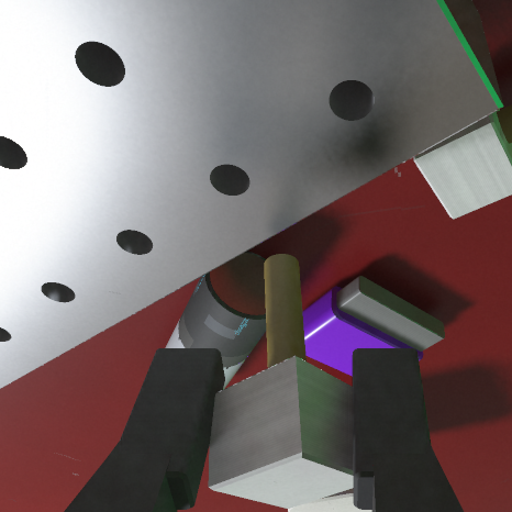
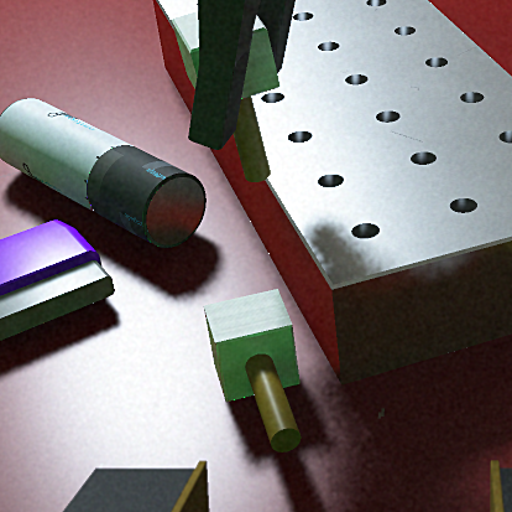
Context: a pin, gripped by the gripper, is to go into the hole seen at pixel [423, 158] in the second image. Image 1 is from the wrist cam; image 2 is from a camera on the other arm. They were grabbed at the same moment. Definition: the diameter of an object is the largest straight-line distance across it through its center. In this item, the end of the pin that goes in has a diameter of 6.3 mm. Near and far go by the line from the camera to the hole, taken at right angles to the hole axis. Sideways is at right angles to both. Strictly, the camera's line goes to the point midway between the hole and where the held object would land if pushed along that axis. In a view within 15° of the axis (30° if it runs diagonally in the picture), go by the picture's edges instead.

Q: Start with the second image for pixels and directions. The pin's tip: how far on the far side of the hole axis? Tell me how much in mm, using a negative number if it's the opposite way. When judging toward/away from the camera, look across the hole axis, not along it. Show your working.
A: The second image: tip at x=258, y=174, hole at x=423, y=158
The first image: tip at x=281, y=265, hole at x=100, y=64
Let g be the gap along the axis, d the offset away from the second image's camera, and s the offset to the right in the second image
s ≈ -40.6 mm
In the second image it looks -2.1 mm out along the axis: 0.87 g + 0.5 d + 0.04 s = -2.1
In the first image it looks 38.8 mm across the axis (right is positive): -0.55 d - 0.84 s = 38.8
Solving: g = 4.4 mm, d = -8.5 mm
=> -8.5

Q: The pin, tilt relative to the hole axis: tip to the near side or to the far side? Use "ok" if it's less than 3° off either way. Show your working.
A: If it were straight, the pin would be seen about 60° from end-on
It's seen about 56° from end-on
Its rear end leans 60 - 56 = 4° to the near side, so its tip points to the far side
=> far side

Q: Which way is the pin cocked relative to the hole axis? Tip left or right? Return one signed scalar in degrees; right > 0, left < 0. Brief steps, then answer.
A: Tip at x=258, y=174
10 mm back along its center line: x=248, y=139
If it were straight, that would be at x=252, y=137
The difference has a component of 4.0 px left
At about 4.31 px/mm, that's 4.0 / 4.31 = 0.9 mm
Its rear end leans asin(0.9 / 10) = 5° that way, so its tip points right
=> 5
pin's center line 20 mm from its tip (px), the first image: x=287, y=361
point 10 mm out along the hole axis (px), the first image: x=80, y=108
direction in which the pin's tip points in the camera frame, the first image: [-0.10, -0.84, 0.53]
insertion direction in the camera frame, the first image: [0.00, -0.81, 0.58]
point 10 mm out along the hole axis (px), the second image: x=421, y=122
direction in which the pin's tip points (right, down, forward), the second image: [0.11, 0.76, 0.64]
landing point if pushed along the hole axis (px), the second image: x=260, y=190
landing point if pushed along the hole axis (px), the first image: x=283, y=246

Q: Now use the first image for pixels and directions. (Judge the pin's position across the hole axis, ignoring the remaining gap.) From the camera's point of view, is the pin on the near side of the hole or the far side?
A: The far side.

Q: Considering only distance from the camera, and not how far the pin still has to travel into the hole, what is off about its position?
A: It is too far from the camera
